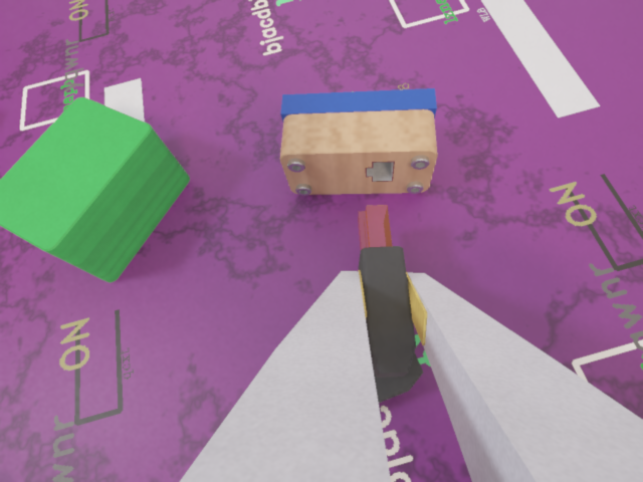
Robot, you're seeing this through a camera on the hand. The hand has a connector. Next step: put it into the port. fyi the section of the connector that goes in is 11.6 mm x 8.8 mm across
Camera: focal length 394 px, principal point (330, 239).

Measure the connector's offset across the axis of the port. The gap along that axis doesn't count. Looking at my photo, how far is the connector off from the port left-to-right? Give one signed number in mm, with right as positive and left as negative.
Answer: -2.8 mm
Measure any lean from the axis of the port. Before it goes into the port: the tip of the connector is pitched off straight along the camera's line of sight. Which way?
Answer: Away from the lens
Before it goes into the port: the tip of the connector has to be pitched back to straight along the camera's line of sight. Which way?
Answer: Toward the lens
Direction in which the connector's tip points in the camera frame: [-0.04, -0.90, 0.44]
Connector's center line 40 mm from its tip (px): (388, 339)
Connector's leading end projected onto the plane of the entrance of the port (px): (374, 165)
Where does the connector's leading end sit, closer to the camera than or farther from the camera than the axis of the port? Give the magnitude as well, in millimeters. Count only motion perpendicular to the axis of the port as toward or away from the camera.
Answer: Closer, 4.3 mm
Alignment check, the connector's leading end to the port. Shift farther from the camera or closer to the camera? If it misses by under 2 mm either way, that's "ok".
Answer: Farther
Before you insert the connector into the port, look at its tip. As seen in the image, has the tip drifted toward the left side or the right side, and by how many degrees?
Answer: The left side, 5 degrees
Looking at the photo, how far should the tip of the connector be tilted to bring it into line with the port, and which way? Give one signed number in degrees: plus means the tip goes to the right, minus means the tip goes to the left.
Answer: 5°
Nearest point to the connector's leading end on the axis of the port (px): (383, 219)
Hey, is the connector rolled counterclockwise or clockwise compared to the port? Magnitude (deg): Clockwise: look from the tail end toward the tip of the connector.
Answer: Clockwise, 4°
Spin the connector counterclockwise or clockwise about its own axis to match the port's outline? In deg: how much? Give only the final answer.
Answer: Counterclockwise, 4°
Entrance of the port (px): (382, 171)
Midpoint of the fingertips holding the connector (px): (381, 283)
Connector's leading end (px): (375, 214)
